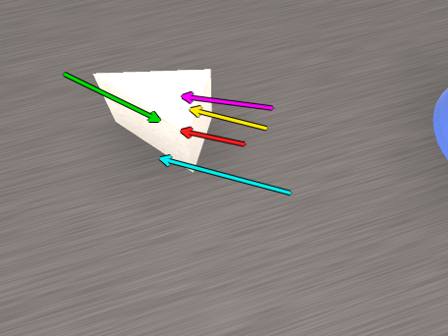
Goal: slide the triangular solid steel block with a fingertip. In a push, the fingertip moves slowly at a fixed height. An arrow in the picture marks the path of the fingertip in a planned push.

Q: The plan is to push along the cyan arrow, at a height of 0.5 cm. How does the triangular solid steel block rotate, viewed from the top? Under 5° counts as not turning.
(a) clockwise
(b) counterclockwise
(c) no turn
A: a
